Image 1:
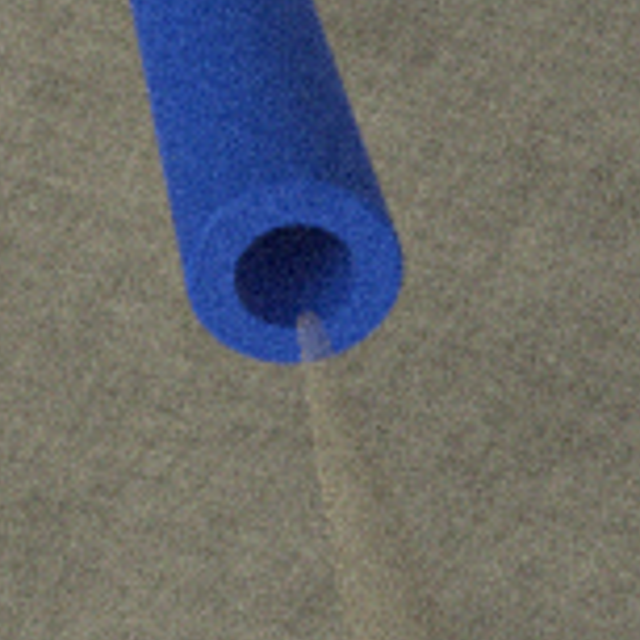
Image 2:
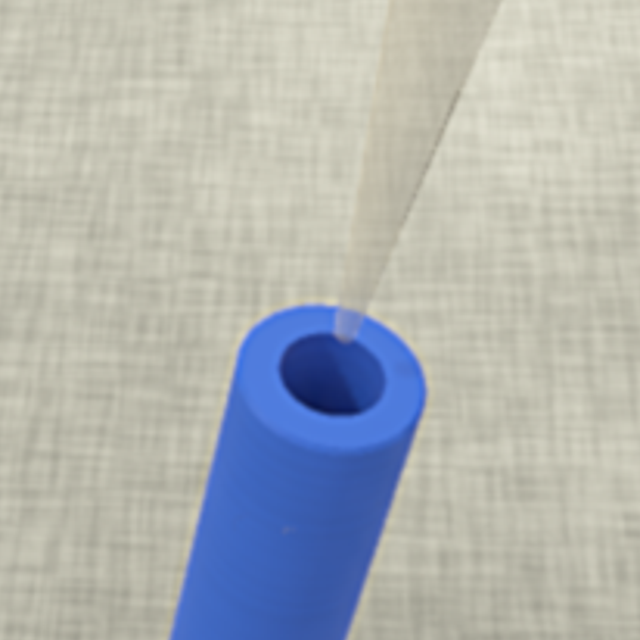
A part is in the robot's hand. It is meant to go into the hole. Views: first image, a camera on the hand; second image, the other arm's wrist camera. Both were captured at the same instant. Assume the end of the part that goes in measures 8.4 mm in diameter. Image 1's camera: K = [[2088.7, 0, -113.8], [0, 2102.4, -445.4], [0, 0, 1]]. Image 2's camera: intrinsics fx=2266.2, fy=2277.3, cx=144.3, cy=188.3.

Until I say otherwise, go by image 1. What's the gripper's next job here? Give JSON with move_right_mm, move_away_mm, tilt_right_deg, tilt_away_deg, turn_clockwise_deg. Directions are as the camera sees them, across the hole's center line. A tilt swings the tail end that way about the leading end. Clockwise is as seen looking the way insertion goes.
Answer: {"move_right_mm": 0.0, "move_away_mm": 0.0, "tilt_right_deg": 0, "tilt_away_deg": 0, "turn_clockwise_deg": 0}
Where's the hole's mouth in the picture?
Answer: [295, 276]
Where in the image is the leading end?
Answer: [308, 322]
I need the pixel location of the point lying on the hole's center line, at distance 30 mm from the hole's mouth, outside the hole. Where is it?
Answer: [387, 608]
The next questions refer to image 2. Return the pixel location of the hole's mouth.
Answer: [332, 374]
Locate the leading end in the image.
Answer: [344, 333]
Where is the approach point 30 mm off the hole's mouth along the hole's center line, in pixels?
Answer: [410, 103]
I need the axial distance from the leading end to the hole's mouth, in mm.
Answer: 5.0 mm
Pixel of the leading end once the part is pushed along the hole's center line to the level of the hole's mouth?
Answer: [332, 374]
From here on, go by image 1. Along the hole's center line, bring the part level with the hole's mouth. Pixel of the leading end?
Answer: [295, 276]
